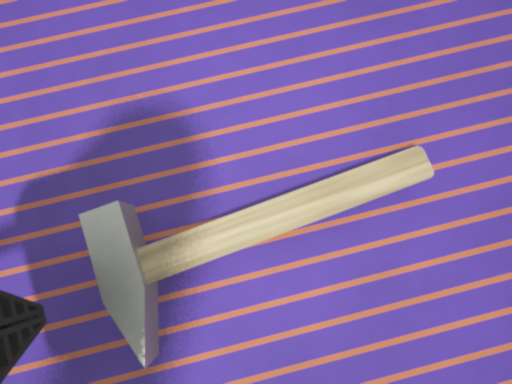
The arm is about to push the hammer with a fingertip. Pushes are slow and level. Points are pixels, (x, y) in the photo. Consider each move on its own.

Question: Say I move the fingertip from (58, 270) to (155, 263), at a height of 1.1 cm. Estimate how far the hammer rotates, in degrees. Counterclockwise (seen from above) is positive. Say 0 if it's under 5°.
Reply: 0

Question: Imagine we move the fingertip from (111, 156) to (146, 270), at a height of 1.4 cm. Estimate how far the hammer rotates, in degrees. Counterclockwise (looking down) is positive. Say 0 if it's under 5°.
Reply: 0

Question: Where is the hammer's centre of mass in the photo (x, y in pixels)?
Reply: (144, 261)

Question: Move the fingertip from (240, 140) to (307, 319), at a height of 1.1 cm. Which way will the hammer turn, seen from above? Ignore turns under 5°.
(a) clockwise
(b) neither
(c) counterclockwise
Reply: a

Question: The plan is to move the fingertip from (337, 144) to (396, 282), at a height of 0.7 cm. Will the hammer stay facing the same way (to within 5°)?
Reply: No

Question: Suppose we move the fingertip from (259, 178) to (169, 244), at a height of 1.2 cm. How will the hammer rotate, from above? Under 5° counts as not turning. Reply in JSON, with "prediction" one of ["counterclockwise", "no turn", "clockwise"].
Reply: {"prediction": "clockwise"}

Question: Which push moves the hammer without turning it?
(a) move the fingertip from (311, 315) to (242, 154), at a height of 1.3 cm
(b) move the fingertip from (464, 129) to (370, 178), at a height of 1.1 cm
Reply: (b)
